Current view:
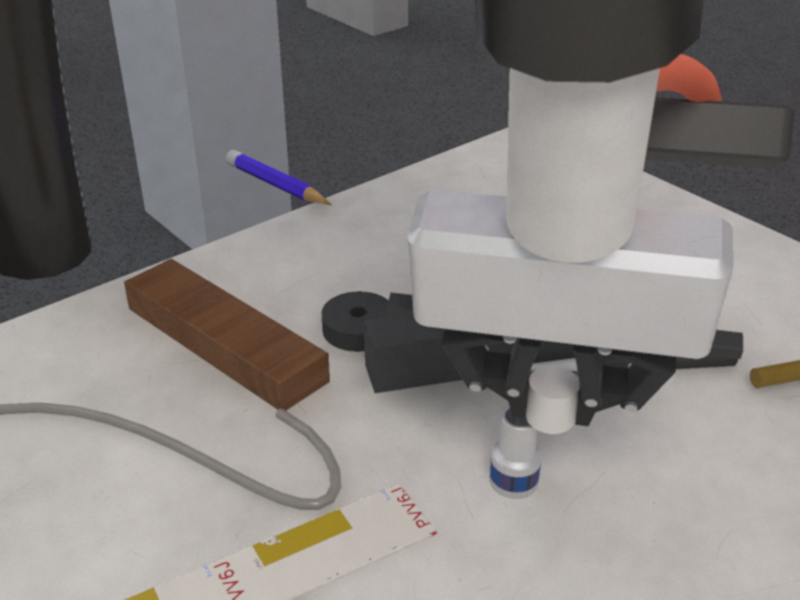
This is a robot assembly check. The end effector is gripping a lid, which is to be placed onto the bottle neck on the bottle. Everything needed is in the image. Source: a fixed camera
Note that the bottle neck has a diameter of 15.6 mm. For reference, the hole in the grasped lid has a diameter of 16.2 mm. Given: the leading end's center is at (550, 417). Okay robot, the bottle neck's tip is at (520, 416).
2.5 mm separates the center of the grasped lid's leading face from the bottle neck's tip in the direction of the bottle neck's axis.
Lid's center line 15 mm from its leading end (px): (553, 389)
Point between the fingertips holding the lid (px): (551, 408)
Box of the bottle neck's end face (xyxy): [501, 403, 538, 429]
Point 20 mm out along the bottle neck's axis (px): (523, 379)
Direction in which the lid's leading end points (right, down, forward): [0.01, 0.80, 0.59]
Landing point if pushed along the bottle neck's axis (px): (549, 421)
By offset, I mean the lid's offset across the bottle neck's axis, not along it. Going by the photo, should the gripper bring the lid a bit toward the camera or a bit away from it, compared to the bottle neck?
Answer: A bit away from the camera, 1 mm.
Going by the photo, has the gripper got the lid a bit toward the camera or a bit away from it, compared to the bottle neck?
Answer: A bit toward the camera, 1 mm.
